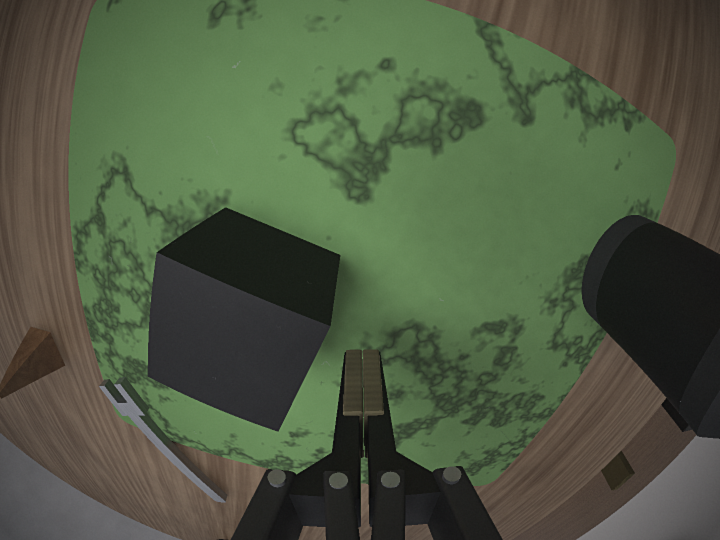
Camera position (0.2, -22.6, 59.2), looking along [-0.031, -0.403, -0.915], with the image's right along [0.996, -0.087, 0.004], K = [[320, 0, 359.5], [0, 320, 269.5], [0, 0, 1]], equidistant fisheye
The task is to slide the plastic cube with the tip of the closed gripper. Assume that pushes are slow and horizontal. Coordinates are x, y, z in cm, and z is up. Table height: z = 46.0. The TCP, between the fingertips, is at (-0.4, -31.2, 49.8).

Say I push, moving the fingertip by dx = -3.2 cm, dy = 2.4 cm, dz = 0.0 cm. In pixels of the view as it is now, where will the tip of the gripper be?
(270, 329)

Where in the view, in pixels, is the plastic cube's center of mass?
(245, 313)

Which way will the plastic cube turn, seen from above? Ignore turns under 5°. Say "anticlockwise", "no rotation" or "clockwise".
anticlockwise
